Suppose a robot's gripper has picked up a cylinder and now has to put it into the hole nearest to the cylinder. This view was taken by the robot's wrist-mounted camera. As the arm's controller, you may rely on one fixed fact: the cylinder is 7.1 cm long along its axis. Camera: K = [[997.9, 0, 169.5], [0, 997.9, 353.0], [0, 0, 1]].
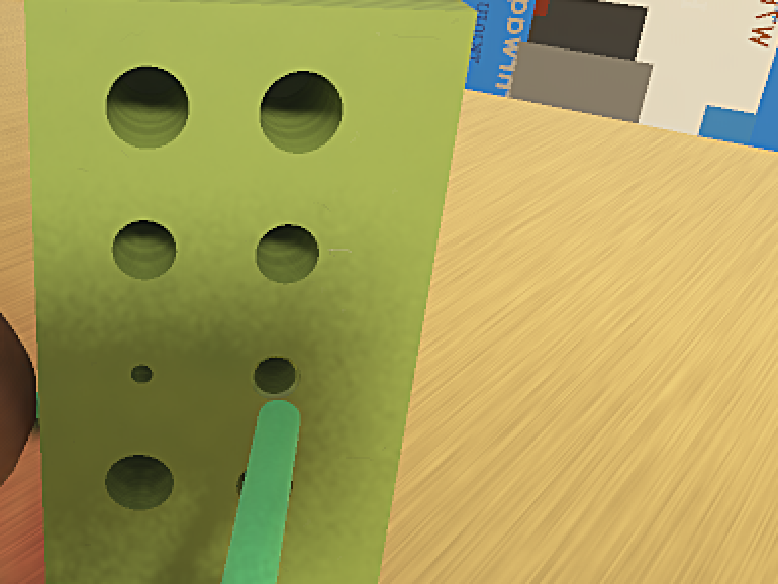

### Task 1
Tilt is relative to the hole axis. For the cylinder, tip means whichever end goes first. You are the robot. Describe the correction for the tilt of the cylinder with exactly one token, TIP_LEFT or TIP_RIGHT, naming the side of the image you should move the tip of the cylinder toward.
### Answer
TIP_LEFT
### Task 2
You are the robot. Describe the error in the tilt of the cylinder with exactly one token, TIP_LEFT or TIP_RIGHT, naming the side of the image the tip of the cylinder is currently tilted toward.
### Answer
TIP_RIGHT
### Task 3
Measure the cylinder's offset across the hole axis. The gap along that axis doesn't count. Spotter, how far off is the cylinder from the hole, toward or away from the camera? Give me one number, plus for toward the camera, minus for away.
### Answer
-1 mm
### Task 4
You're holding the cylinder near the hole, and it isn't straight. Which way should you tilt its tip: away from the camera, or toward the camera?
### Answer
toward
